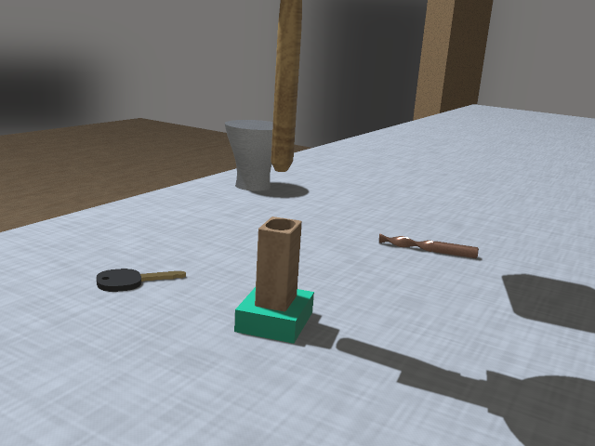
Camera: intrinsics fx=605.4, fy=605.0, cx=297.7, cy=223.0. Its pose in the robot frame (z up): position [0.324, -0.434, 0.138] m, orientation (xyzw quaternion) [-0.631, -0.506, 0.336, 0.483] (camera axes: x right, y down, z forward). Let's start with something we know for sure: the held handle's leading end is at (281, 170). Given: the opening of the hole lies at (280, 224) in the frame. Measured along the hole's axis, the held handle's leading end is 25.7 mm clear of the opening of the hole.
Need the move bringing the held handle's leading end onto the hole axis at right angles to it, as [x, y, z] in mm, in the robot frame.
[0.5, 0.9, 0.0]
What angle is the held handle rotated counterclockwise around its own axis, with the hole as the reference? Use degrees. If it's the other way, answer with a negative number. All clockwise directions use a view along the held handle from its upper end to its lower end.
0.0
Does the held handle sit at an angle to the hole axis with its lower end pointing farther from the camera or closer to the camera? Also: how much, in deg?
0.0°
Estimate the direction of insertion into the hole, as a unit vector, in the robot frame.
[0.00, 0.00, -1.00]
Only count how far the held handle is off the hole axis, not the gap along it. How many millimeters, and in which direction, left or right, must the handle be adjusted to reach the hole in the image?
1.0 mm, right
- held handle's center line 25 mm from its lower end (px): (284, 114)
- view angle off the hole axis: 71.8°
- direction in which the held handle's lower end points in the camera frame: [-0.06, 0.95, 0.31]
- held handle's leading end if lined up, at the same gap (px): (283, 170)
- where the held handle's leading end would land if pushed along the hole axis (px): (278, 224)
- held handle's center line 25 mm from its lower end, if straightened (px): (284, 114)
